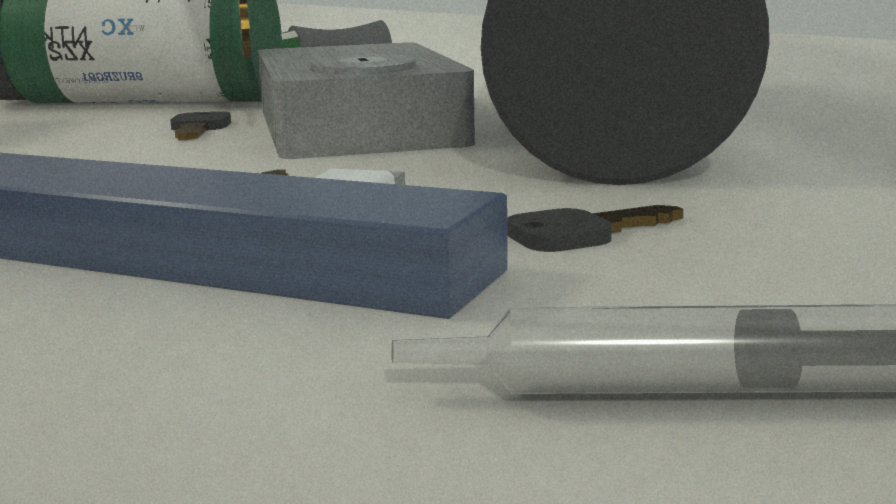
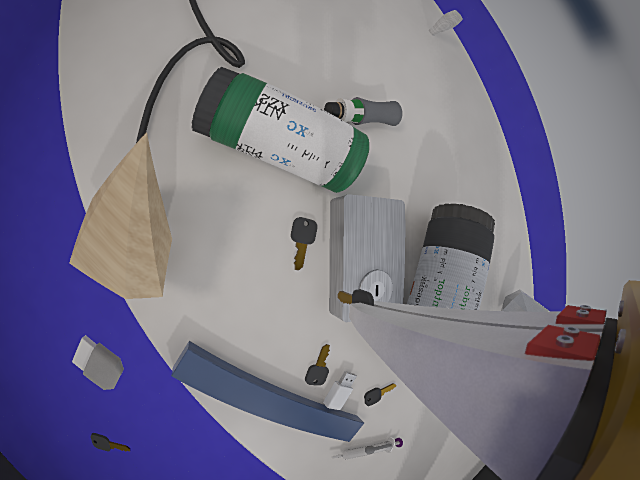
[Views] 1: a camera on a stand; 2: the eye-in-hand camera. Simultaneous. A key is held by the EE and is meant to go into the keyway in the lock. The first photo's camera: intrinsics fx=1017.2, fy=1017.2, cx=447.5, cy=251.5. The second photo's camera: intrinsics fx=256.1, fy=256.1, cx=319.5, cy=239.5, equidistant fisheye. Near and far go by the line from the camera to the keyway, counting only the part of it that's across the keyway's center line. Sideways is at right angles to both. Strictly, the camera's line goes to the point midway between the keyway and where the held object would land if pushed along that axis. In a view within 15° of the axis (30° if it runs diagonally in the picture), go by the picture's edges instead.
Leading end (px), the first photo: (247, 56)
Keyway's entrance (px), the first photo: (362, 59)
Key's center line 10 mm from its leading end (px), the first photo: (244, 20)
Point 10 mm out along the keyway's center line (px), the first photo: (361, 25)
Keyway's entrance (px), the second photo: (377, 290)
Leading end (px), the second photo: (338, 295)
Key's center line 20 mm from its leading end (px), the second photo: (354, 302)
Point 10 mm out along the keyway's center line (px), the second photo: (385, 293)
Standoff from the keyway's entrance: 2.6 mm
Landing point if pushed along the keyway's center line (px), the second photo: (337, 295)
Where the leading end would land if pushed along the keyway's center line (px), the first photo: (247, 65)
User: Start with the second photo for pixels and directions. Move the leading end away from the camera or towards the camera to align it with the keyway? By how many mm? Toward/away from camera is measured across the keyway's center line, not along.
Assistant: Away, 31.0 mm
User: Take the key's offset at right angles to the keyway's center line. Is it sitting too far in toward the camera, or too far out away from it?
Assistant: Too far in toward the camera
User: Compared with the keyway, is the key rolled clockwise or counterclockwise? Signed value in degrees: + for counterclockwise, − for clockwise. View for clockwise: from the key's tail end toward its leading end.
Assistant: 2
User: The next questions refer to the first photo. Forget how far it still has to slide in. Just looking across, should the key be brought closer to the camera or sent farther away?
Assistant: farther away
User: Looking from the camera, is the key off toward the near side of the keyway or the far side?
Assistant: Near side
